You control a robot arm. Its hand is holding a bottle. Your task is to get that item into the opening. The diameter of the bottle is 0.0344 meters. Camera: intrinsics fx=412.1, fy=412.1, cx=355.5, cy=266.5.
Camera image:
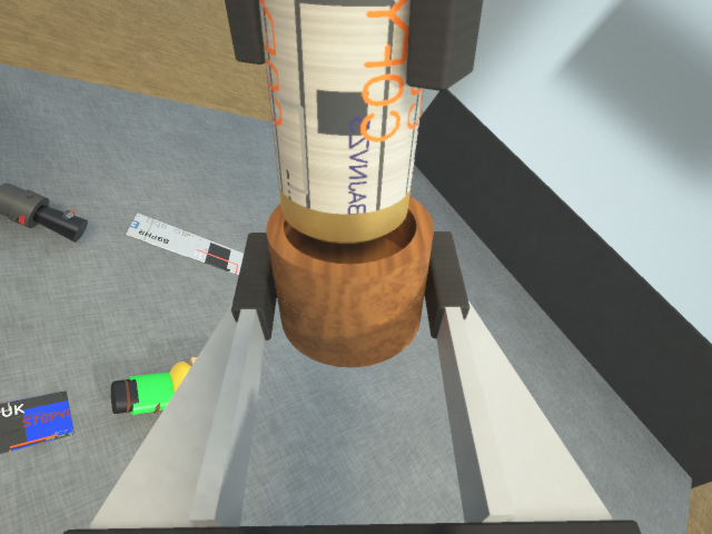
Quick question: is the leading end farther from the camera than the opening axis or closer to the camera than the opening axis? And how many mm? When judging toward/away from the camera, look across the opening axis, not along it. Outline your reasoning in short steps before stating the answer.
Leading end at (344, 210), opening at (350, 222)
Gap along the axis ≈ 0.6 mm
Pushed straight in, it lands at (344, 212)
Its miss has a component of 9.9 px farther from the camera
Scale that way ≈ 2.0 px/mm
Offset = 9.9 / 2.0 = 5.0 mm
=> 5.0 mm farther
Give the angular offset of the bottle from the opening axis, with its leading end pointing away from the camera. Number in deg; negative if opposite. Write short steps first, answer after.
Leading end at (344, 210)
30 mm back along its center line: (345, 99)
If it were straight, that would be at (342, 99)
The difference has a component of 0.5 px closer to the camera
At about 1.42 px/mm, that's 0.5 / 1.42 = 0.4 mm
Its back end leans asin(0.4 / 30) = 1° that way, so its leading end points farther from the camera
=> 1
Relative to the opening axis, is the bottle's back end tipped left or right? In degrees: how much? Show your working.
Leading end at (344, 210)
30 mm back along its center line: (345, 99)
If it were straight, that would be at (342, 99)
The difference has a component of 3.3 px right
At about 4.35 px/mm, that's 3.3 / 4.35 = 0.8 mm
Its back end leans asin(0.8 / 30) = 2° that way, so its leading end points left
=> 2° right
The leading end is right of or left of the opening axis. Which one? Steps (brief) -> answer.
Leading end at (344, 210), opening at (350, 222)
Gap along the axis ≈ 0.6 mm
Pushed straight in, it lands at (344, 212)
Its miss has a component of 5.3 px left
Scale that way ≈ 3.66 px/mm
Offset = 5.3 / 3.66 = 1.4 mm
=> left
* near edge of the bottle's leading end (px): (344, 243)
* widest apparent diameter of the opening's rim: 133 px
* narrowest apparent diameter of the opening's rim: 74 px
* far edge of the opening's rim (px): (349, 189)
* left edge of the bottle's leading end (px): (289, 210)
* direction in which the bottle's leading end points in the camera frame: [-0.03, 0.76, 0.65]
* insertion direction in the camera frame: [0.00, 0.77, 0.64]
